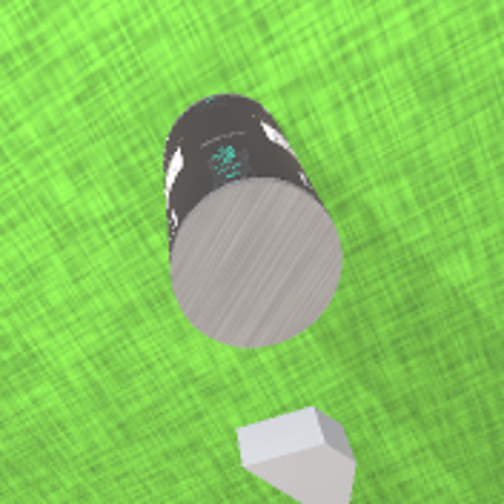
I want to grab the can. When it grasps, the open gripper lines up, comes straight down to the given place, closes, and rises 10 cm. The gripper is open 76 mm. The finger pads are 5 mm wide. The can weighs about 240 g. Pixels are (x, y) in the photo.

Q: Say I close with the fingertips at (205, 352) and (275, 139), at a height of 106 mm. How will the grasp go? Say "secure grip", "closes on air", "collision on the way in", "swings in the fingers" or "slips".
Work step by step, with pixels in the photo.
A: Way in: clear.
The fingers overlap it by 28 mm from their tips.
Width at the pads: 53 mm
Once gripped, the pads press on it head-on.
Weight: about 240 g
Center of mass: (237, 204), 2 mm horizontally from the middle of where it's gripped
The pads can hold that.
Answer: secure grip
